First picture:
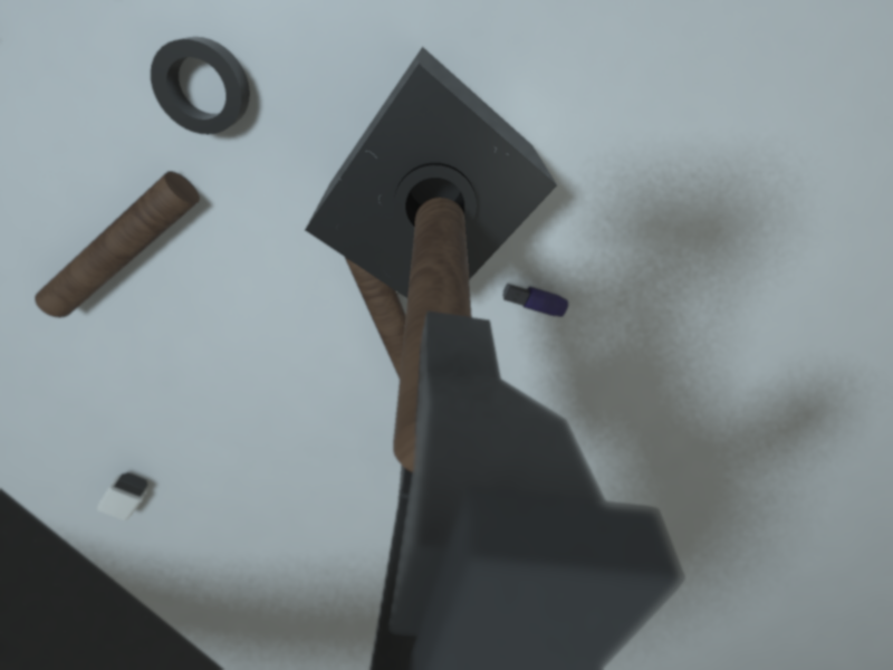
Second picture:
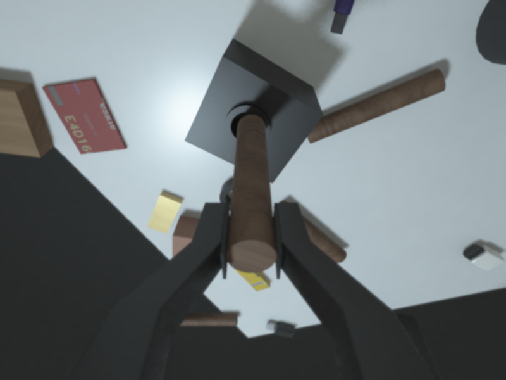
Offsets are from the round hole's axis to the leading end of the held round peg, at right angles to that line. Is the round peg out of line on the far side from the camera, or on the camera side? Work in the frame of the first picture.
On the far side from the camera, 3.4 mm.
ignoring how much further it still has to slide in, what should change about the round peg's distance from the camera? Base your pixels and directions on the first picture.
make it closer
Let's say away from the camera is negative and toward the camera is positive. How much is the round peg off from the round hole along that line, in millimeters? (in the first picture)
-3.4 mm
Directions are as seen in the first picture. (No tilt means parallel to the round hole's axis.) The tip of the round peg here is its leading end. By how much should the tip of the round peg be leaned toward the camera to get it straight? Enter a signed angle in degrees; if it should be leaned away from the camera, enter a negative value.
-3°
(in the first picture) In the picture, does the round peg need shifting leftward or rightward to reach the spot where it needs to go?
It needs shifting leftward.
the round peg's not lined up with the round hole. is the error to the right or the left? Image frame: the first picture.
to the right
